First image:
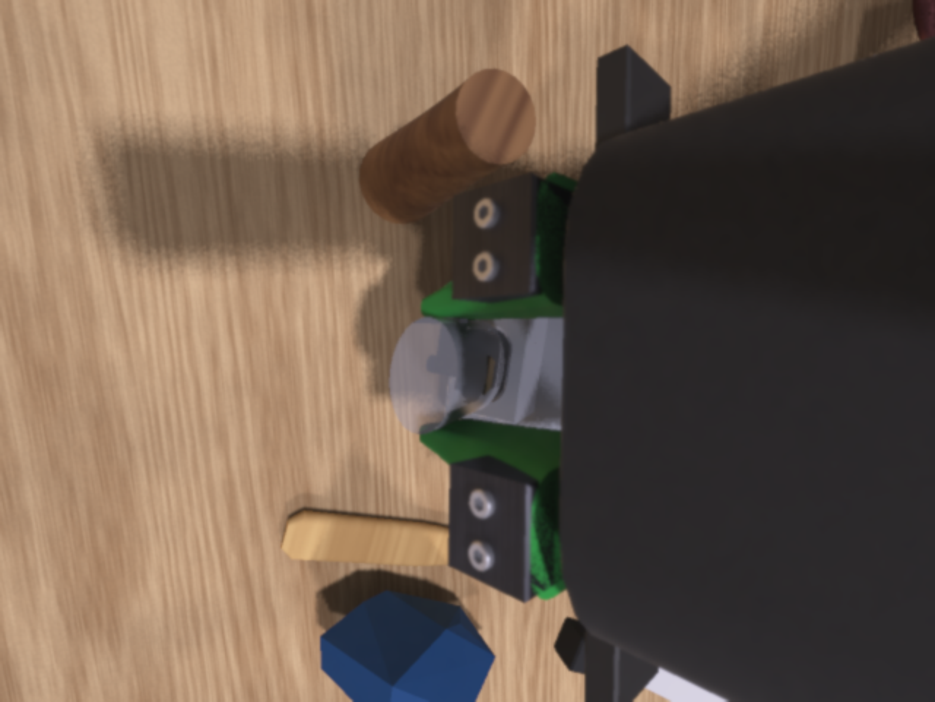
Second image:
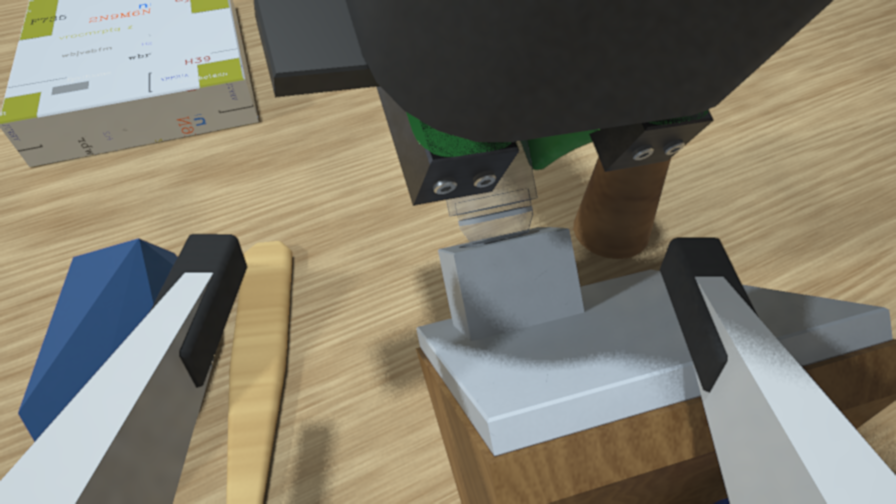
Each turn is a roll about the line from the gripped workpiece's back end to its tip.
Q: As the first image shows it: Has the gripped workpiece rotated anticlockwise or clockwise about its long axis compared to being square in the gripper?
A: Clockwise

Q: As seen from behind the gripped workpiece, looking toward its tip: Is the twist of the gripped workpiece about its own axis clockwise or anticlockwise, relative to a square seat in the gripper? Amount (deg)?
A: 8.2° clockwise

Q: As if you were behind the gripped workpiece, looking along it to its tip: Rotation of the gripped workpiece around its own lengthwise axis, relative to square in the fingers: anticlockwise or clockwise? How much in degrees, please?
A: 8.2° clockwise

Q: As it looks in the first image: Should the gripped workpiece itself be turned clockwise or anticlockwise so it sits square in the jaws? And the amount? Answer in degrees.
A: 8.2° anticlockwise
